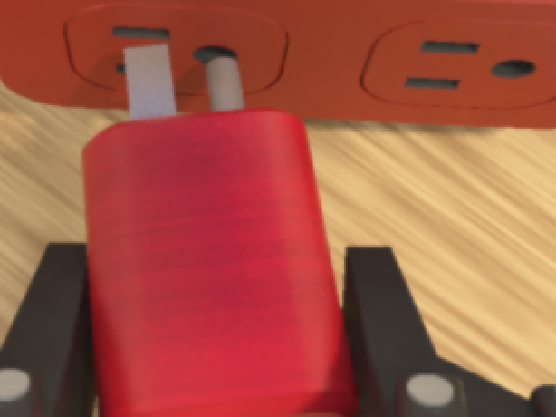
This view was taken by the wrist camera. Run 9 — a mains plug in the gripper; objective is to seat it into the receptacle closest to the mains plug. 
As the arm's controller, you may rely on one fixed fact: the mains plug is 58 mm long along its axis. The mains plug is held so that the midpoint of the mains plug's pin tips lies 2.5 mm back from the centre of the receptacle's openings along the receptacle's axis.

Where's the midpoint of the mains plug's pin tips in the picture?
(182, 68)
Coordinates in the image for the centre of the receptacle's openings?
(176, 53)
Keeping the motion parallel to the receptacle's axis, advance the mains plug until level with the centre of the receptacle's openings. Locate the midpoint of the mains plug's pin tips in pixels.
(183, 52)
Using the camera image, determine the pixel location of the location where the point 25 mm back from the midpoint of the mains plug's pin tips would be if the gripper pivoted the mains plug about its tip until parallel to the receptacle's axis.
(173, 228)
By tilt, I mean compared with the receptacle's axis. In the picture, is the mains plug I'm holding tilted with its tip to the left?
Yes
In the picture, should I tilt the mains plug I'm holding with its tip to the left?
No
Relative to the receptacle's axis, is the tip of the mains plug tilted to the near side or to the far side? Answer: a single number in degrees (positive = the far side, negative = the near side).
9
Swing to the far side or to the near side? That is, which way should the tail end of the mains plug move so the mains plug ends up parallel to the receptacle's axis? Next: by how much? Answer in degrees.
9 degrees to the far side
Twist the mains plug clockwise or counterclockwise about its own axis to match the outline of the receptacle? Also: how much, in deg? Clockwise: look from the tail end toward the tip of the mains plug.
2 degrees clockwise
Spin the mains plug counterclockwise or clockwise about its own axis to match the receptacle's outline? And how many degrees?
2 degrees clockwise
